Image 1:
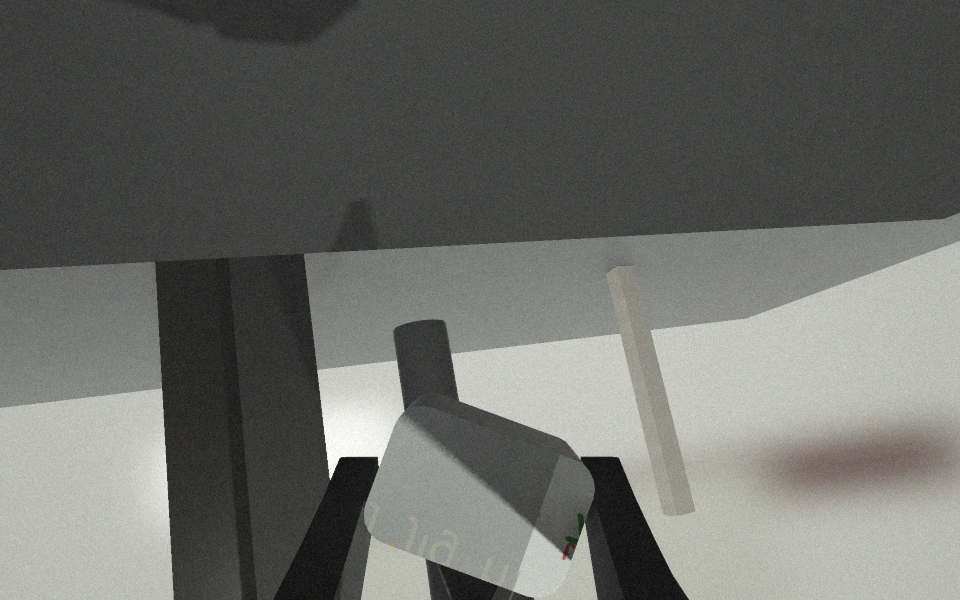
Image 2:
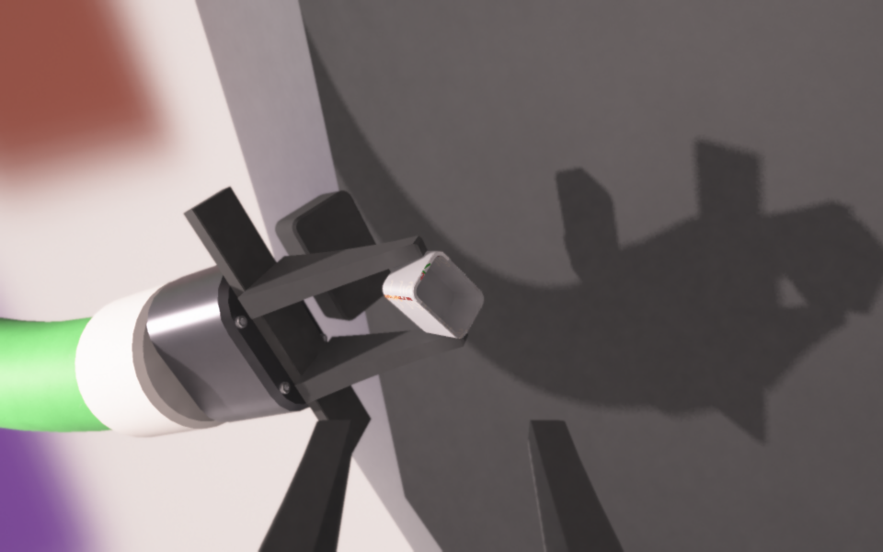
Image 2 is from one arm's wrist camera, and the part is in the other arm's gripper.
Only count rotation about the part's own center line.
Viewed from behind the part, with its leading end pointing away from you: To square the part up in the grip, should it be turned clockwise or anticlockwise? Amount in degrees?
20° anticlockwise
